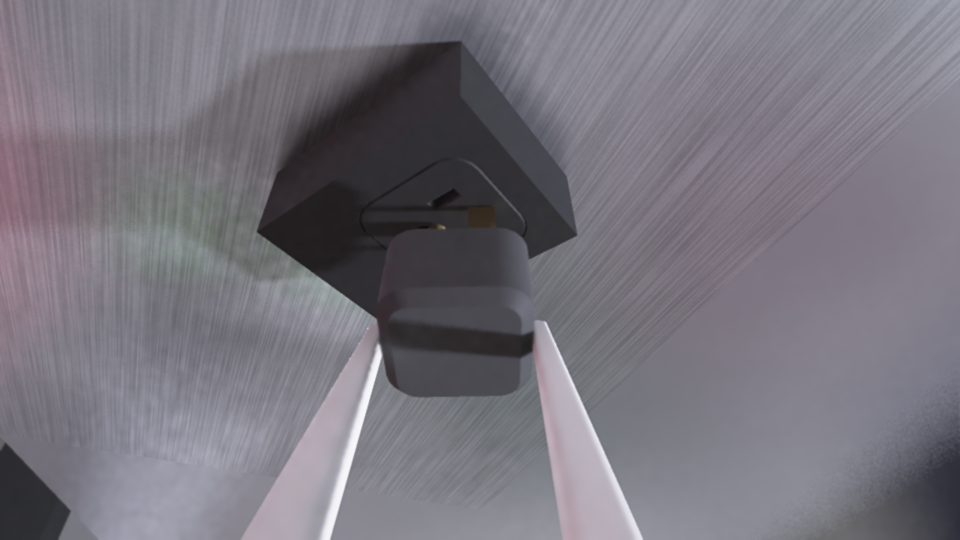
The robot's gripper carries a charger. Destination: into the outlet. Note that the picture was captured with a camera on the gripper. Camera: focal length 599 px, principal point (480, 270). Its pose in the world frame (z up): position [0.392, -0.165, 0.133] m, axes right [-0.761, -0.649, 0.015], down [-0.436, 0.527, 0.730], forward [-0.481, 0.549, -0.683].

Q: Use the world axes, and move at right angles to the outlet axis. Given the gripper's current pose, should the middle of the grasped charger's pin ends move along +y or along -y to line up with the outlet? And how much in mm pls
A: 2 mm +y

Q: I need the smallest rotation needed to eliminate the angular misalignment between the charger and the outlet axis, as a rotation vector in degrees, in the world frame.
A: [-6, -6, 0]

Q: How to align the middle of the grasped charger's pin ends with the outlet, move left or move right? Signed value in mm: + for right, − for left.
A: -4

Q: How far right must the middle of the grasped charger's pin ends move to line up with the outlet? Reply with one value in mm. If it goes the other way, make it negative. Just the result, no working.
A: -4

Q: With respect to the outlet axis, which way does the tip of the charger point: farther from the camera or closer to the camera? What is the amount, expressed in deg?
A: 9 degrees farther

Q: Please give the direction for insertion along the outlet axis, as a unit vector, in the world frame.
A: [0.00, 0.00, -1.00]

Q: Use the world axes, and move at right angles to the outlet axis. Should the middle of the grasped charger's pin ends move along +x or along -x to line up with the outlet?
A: +x

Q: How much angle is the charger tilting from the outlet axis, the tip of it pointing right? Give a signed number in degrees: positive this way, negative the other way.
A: +1

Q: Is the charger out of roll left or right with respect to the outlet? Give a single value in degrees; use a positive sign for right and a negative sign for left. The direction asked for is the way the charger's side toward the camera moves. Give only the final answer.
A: +35

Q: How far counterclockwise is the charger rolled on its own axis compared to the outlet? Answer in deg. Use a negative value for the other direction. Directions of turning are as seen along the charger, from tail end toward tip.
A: -35

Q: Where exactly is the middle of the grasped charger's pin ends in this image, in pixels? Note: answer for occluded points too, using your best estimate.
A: (461, 230)

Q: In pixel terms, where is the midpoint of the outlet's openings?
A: (443, 225)

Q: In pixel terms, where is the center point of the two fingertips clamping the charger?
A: (458, 330)

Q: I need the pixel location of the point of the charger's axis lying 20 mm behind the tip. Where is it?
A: (459, 282)

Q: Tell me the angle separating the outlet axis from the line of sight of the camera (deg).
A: 43

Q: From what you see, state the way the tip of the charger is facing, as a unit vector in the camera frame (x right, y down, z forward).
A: [-0.01, -0.62, 0.79]

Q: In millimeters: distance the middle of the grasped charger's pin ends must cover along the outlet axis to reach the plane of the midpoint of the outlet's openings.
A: 1 mm

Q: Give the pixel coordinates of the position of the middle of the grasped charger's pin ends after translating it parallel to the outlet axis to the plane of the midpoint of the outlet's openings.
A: (461, 227)

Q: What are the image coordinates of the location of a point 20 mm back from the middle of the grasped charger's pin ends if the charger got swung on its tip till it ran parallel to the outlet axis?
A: (460, 291)
